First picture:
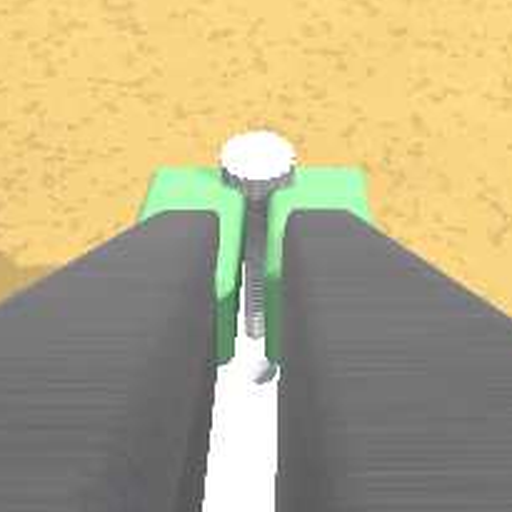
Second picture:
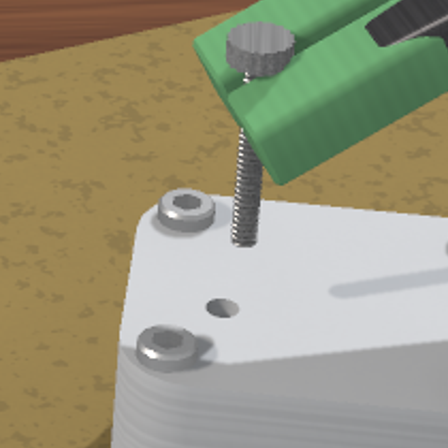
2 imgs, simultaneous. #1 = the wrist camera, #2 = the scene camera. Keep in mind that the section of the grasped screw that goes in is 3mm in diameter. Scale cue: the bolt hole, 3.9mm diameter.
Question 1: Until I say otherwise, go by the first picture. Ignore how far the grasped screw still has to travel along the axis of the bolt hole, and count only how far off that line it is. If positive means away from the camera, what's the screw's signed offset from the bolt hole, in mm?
-2 mm
